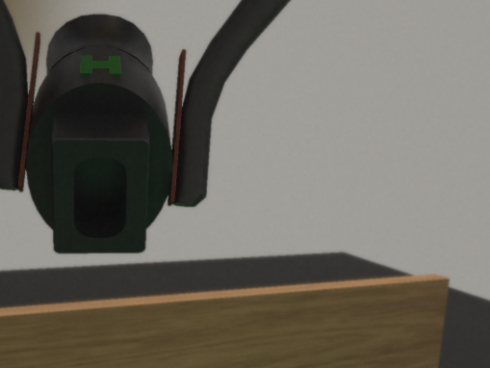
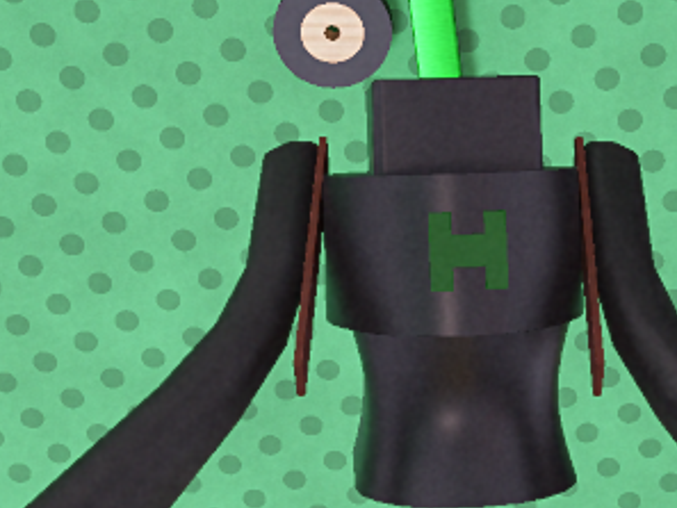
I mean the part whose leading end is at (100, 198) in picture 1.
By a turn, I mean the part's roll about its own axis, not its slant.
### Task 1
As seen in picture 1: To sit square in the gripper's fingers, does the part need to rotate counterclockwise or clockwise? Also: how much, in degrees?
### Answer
clockwise, 5.4°
